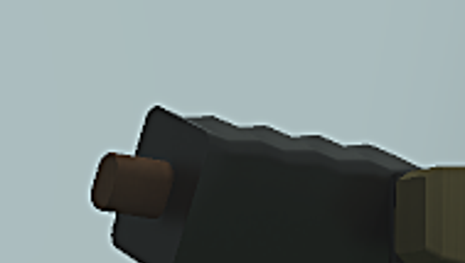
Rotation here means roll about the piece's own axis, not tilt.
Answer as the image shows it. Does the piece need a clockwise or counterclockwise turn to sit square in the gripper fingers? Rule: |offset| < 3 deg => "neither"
counterclockwise

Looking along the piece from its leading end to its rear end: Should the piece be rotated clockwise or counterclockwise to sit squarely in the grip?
counterclockwise

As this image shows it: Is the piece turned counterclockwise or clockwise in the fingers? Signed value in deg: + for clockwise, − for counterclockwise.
+26
